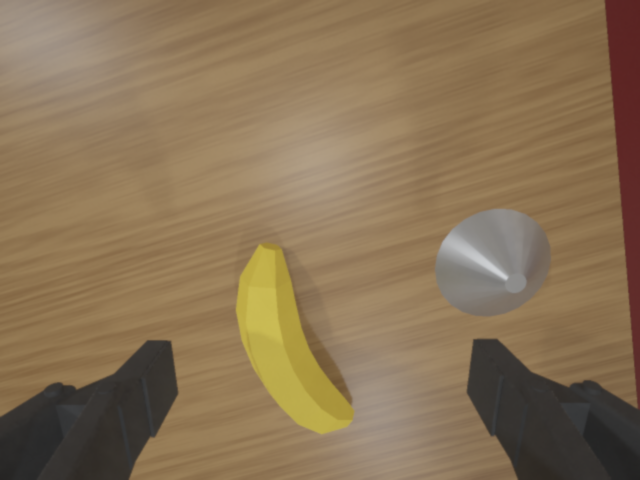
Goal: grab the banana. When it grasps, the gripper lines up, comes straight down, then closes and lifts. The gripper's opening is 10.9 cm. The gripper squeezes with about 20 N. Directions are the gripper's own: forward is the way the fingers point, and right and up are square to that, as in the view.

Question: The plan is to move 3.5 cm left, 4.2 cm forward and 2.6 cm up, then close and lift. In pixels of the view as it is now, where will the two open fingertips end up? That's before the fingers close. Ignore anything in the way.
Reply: [127, 263] and [364, 261]

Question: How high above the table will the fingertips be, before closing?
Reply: 1.3 cm

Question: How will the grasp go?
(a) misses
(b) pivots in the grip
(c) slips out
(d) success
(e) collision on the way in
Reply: c

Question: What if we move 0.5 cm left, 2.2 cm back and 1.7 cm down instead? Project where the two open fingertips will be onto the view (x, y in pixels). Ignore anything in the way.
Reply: [140, 453] and [472, 452]

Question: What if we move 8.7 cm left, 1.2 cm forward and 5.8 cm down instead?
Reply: [7, 461] and [250, 461]

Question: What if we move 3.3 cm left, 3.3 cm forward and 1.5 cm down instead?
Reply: [134, 352] and [367, 351]
